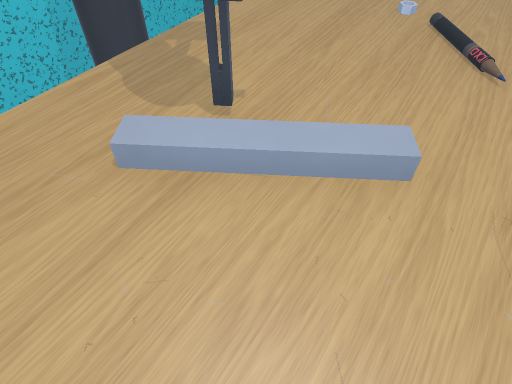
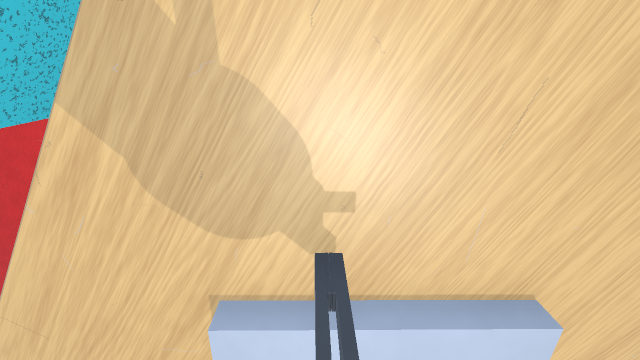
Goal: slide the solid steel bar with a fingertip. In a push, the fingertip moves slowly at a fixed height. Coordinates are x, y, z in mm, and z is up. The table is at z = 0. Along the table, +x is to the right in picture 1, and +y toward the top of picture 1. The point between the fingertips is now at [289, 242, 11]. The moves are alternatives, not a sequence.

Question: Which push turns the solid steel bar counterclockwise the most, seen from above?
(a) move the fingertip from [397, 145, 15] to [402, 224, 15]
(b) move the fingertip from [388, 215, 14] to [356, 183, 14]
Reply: (a)
